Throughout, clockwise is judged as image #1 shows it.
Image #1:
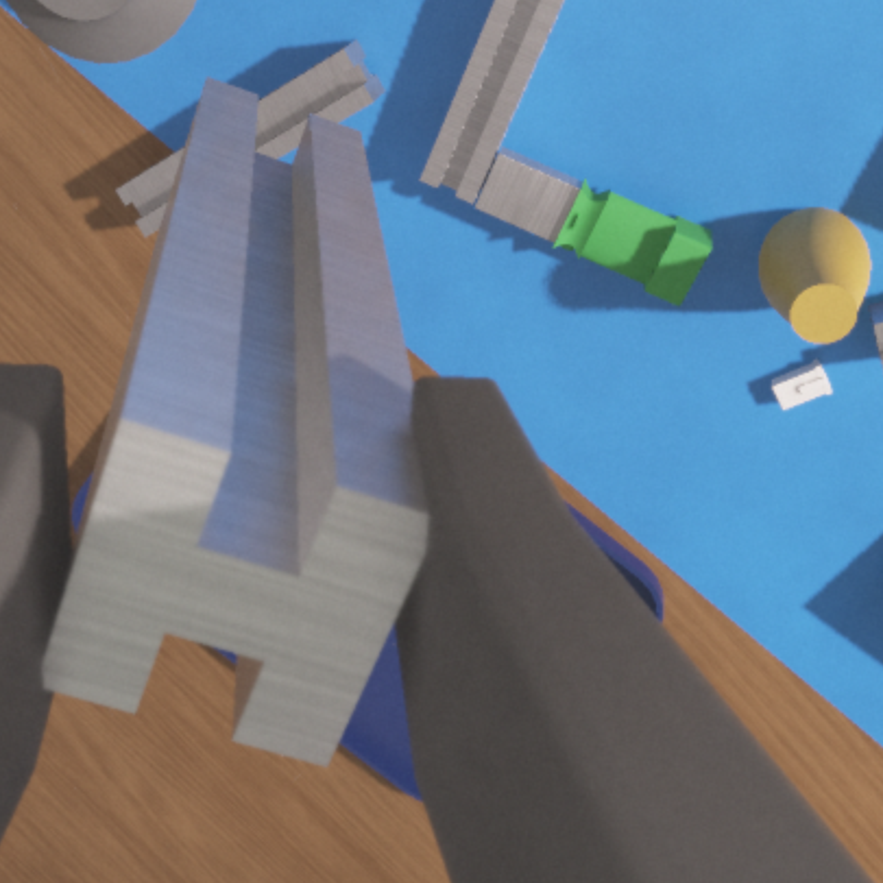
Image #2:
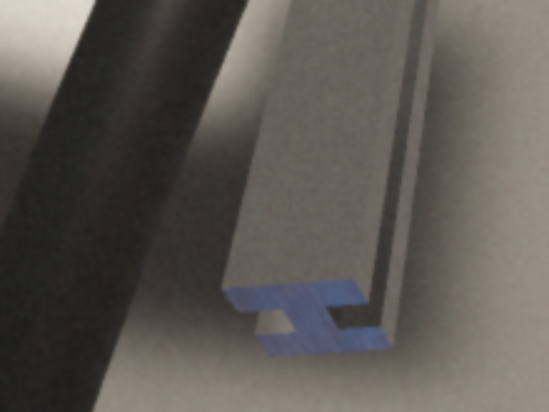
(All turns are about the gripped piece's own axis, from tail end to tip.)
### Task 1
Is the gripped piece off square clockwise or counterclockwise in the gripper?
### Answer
clockwise
